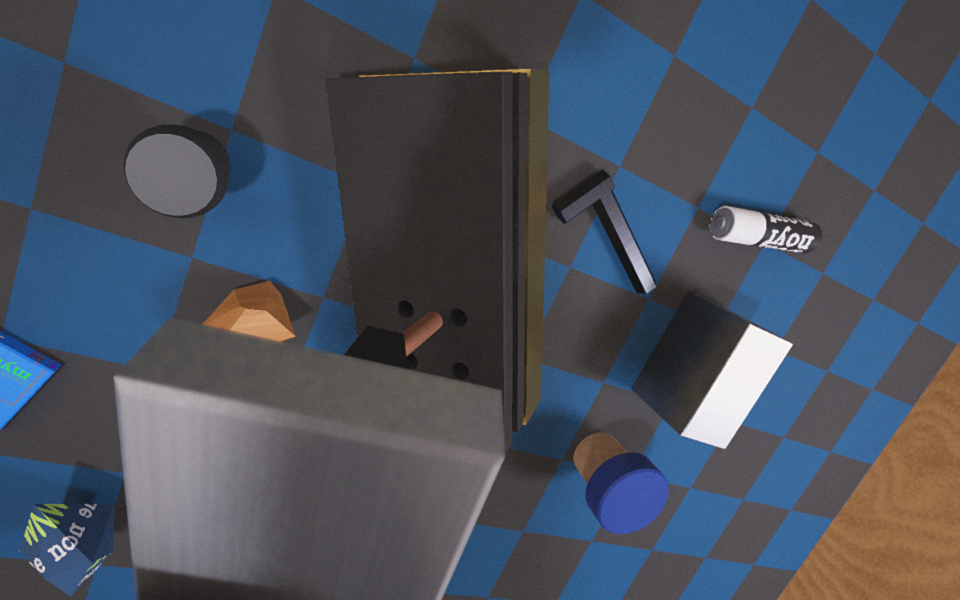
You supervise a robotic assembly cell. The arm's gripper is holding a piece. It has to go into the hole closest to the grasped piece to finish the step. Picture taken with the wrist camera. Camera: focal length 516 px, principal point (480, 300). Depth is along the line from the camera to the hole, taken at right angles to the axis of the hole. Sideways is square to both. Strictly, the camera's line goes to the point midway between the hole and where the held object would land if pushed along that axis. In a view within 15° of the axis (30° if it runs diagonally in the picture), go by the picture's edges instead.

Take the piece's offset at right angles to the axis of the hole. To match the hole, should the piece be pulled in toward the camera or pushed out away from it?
Pulled in
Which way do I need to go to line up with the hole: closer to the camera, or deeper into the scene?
Closer to the camera.
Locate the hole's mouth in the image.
(457, 317)
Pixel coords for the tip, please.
(434, 319)
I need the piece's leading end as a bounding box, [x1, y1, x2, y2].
[427, 312, 441, 326]
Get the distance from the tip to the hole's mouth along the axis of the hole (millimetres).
6.5 mm
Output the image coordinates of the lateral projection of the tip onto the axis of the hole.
(448, 326)
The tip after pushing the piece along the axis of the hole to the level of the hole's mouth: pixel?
(444, 311)
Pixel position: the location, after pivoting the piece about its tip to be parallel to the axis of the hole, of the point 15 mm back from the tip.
(409, 340)
